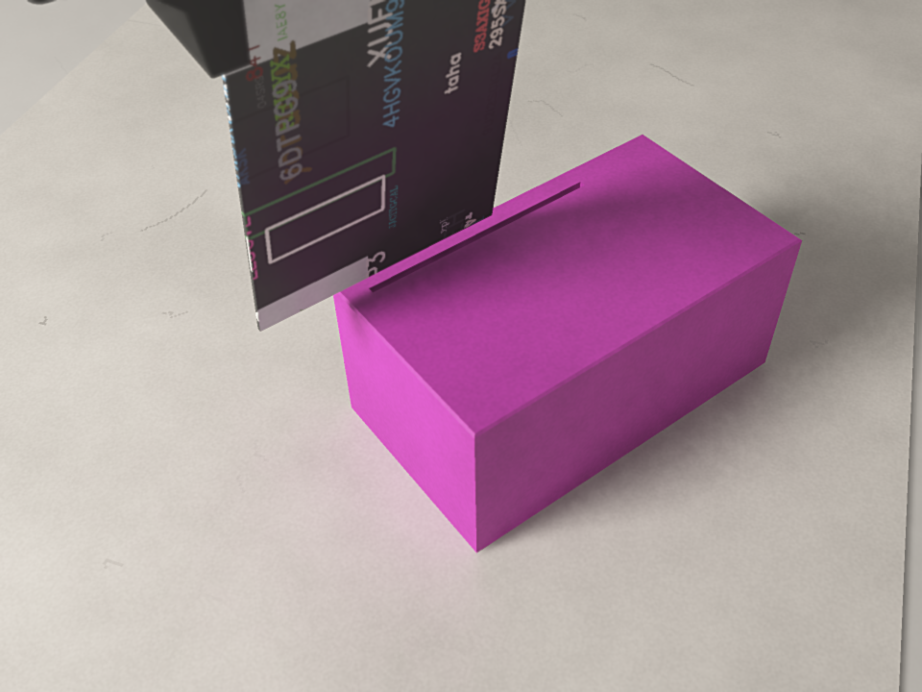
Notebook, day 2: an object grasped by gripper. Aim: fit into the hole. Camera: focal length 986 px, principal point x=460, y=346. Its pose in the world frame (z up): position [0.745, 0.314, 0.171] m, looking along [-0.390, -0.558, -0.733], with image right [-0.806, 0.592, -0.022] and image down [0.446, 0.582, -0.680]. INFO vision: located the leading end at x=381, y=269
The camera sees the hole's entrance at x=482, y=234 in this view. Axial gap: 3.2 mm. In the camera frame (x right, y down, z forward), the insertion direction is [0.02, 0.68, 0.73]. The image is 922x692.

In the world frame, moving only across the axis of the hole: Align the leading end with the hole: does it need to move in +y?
Yes
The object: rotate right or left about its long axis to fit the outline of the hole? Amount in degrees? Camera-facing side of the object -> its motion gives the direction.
Left, 1 deg
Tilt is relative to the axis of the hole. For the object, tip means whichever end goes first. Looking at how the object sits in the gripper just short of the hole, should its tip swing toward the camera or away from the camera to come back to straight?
Its tip should swing 8° toward the camera.
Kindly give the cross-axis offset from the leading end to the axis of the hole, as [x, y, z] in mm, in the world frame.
[-24.0, 0.7, 0.0]
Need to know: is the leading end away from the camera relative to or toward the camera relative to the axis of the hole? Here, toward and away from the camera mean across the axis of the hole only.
Toward
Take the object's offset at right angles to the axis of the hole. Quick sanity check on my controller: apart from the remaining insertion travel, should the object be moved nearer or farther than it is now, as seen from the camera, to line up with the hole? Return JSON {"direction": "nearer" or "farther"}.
{"direction": "farther"}
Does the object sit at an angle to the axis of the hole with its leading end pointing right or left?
Left
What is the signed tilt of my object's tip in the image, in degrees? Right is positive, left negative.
-6°
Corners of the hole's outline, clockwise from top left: x=372, y=286, x=577, y=183, x=582, y=186, x=376, y=290
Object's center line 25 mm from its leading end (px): x=384, y=176
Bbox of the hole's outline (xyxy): [372, 183, 582, 290]
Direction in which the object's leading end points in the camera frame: [-0.08, 0.58, 0.81]
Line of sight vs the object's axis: 40 deg
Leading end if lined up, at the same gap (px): x=482, y=222
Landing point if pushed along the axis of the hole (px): x=382, y=281
